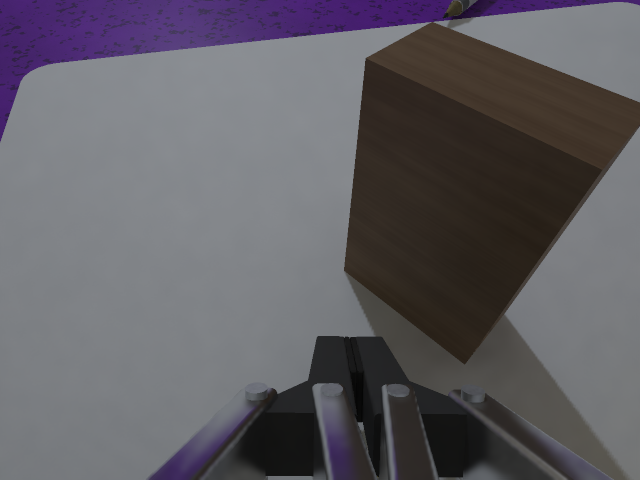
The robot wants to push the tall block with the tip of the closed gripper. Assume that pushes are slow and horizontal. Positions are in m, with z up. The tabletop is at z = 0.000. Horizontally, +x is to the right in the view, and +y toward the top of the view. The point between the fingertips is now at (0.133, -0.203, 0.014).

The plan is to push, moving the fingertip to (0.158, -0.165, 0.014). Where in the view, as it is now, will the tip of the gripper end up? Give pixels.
(414, 256)

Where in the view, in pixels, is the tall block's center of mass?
(450, 214)

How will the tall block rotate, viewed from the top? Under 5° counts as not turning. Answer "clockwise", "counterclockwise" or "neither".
clockwise
